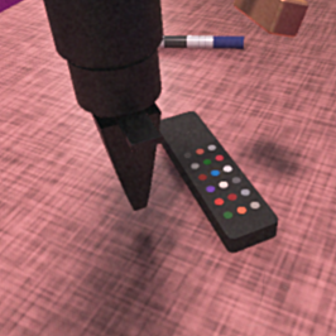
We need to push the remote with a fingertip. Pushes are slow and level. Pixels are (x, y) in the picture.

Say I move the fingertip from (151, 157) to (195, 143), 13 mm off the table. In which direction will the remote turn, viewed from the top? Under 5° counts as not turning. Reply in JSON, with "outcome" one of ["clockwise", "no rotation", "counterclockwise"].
{"outcome": "clockwise"}
